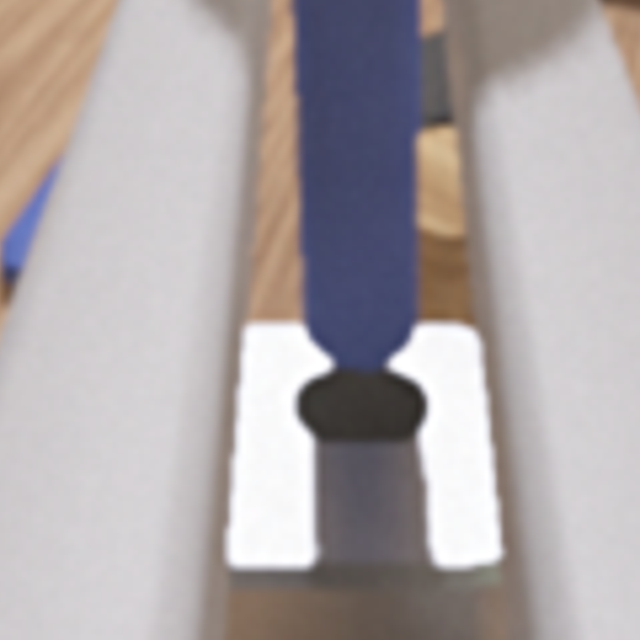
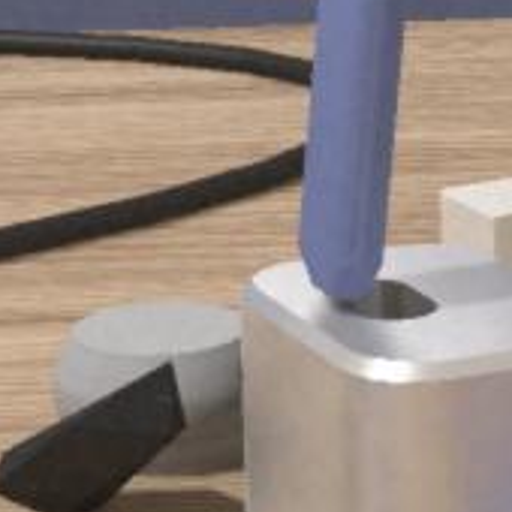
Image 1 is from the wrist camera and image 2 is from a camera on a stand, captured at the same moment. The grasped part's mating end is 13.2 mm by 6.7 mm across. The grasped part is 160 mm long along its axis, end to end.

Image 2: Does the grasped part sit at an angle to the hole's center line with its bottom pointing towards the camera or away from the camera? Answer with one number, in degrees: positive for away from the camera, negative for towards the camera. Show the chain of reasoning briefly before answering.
If it were straight, the grasped part would be seen about 73° from end-on
It's seen about 76° from end-on
Its rear end leans 76 - 73 = 3° away from the camera, so its bottom points towards the camera
Answer: -3
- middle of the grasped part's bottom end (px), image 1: [360, 352]
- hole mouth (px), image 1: [361, 404]
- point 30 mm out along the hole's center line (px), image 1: [358, 187]
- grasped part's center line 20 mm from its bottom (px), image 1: [358, 229]
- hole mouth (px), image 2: [381, 299]
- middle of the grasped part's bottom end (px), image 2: [336, 290]
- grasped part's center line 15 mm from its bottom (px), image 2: [348, 155]
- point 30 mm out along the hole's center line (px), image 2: [376, 29]
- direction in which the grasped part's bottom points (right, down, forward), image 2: [-0.09, 0.97, 0.24]
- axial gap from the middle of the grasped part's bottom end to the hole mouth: 1.8 mm
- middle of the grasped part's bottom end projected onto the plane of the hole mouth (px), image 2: [337, 305]
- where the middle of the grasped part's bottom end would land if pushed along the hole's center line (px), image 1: [360, 364]
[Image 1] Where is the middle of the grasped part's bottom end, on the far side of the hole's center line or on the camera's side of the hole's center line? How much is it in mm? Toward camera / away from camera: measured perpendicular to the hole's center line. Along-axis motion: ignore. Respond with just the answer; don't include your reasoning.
5.3 mm to the far side
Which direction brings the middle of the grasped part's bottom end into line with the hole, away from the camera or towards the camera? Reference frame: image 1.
towards
